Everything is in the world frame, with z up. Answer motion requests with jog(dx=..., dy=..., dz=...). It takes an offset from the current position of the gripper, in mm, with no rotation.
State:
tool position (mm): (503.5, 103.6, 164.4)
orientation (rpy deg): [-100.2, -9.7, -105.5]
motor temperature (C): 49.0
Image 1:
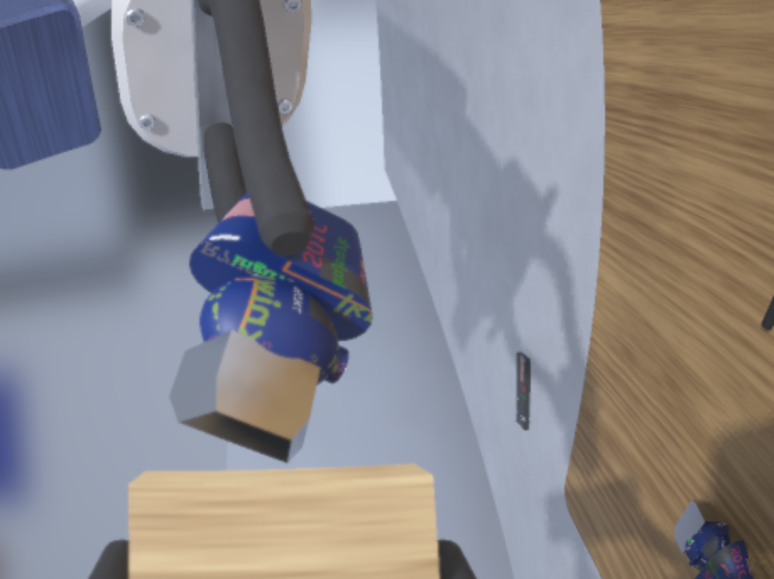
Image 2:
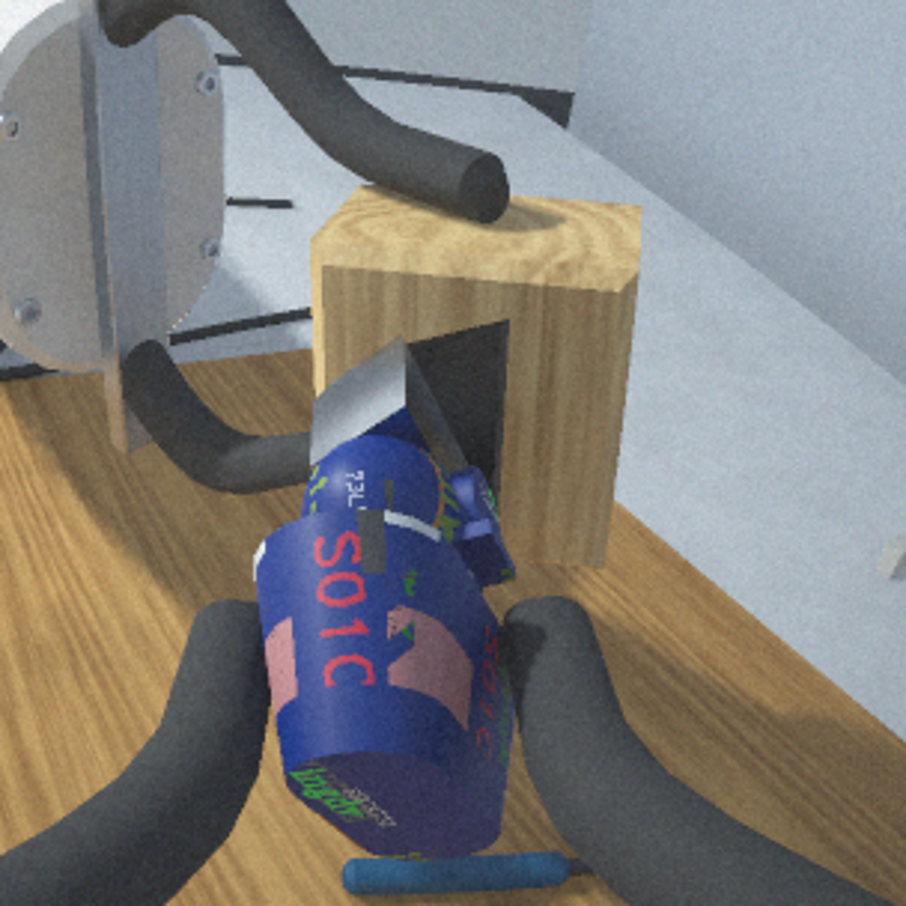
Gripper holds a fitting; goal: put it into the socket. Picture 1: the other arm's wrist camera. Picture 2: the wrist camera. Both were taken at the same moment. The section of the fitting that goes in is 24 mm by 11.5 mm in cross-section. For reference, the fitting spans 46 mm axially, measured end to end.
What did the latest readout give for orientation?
[-100.2, -9.7, -105.5]
